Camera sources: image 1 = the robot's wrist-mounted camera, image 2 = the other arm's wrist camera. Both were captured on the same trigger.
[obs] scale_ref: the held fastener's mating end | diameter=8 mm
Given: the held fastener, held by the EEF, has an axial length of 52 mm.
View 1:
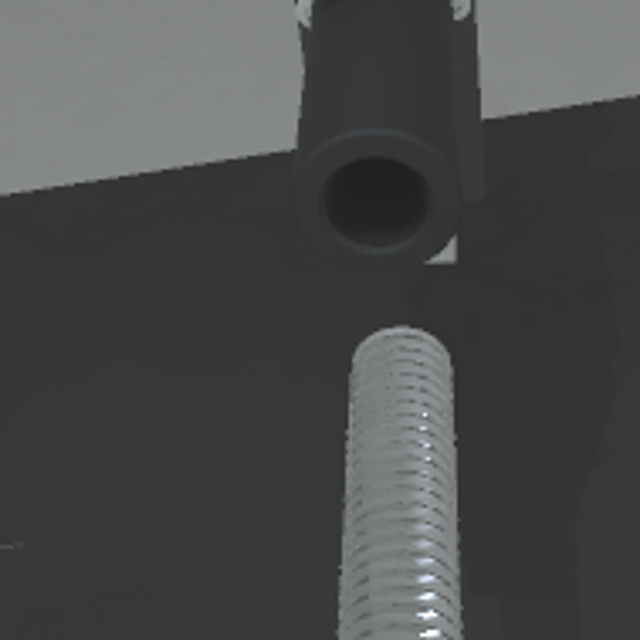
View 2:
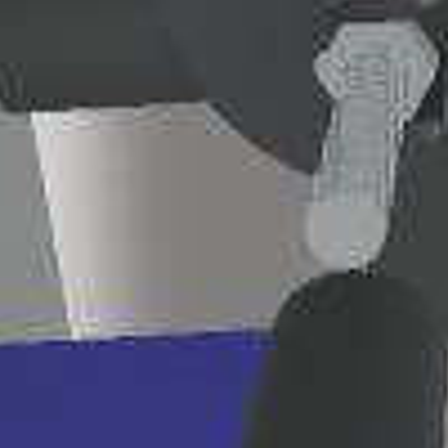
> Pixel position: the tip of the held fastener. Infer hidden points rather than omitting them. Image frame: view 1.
[401, 364]
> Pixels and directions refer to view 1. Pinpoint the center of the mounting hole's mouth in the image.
[376, 206]
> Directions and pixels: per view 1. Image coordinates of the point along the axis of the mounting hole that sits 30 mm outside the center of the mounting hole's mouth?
[370, 436]
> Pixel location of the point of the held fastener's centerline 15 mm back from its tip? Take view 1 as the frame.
[400, 497]
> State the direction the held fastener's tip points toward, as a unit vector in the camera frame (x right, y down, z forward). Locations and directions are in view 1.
[-0.03, -0.63, 0.78]
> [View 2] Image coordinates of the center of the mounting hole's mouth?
[359, 348]
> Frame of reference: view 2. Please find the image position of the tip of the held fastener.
[344, 233]
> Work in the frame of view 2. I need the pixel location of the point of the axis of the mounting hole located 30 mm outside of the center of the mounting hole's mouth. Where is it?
[383, 202]
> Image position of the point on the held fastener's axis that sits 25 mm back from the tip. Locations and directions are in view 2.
[364, 135]
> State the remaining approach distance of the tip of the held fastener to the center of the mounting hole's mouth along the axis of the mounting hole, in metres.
0.0185 m
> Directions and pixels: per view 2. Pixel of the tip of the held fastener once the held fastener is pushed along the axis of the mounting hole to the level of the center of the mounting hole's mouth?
[324, 327]
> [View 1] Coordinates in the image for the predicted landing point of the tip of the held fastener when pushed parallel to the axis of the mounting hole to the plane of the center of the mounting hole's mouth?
[402, 232]
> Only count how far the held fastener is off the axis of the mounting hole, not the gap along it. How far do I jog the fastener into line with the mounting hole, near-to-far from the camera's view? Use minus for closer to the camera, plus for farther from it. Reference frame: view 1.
-2.6 mm
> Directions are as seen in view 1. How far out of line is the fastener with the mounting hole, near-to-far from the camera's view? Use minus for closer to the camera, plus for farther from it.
+2.6 mm
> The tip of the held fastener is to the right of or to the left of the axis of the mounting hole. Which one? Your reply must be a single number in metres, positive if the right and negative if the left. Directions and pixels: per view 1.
+0.0022
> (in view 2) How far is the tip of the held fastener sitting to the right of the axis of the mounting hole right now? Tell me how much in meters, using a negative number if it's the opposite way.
-0.0032
